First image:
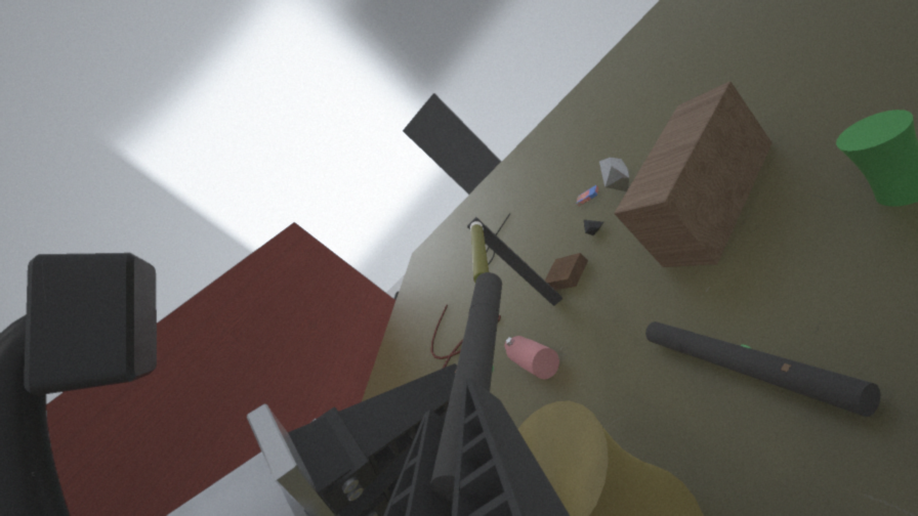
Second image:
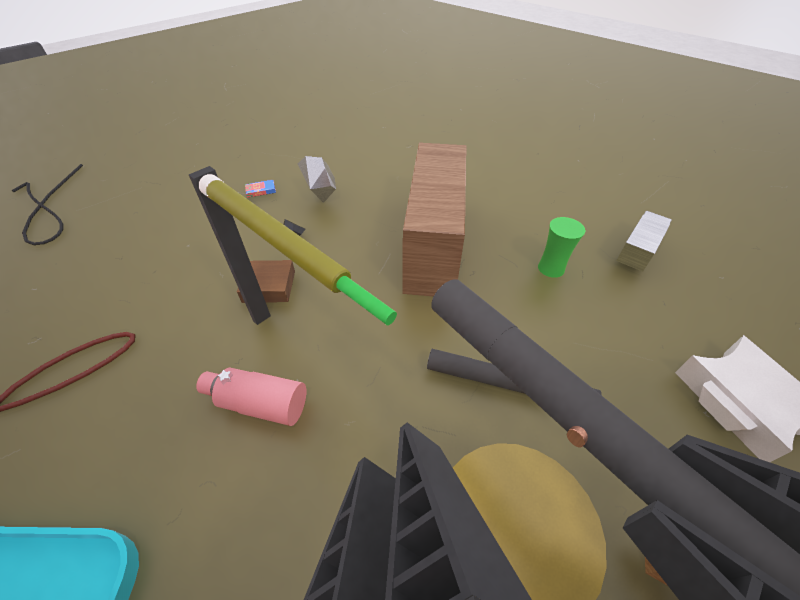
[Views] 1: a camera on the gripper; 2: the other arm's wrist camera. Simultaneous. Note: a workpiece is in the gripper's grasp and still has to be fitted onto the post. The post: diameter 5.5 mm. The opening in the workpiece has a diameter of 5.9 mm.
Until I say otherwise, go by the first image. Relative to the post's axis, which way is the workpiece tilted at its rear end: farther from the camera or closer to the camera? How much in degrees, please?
Farther, 5 deg

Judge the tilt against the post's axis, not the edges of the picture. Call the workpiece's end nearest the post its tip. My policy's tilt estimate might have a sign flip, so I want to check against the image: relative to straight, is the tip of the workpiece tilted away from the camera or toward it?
The tip is tilted toward the camera.

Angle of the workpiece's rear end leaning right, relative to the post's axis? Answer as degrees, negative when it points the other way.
-9

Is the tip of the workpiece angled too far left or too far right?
Too far right

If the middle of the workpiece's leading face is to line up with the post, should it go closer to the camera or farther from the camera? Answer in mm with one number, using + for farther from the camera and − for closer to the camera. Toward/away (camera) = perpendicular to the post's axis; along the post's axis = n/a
16.1

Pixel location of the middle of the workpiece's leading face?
x=489, y=283

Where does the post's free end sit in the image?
x=484, y=300

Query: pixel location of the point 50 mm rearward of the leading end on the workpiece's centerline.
x=476, y=359

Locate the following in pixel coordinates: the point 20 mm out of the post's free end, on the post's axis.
x=486, y=322

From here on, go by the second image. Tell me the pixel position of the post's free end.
x=391, y=318

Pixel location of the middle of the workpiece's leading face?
x=445, y=295

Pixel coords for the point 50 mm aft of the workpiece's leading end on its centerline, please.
x=579, y=409

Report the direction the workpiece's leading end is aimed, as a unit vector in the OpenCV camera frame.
[-0.60, -0.57, 0.56]

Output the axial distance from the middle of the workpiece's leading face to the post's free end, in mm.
12.0 mm

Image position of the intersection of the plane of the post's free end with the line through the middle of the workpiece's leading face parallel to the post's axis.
x=417, y=277

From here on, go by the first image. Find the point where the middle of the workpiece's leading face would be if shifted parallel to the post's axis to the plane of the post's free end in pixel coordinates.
x=487, y=272
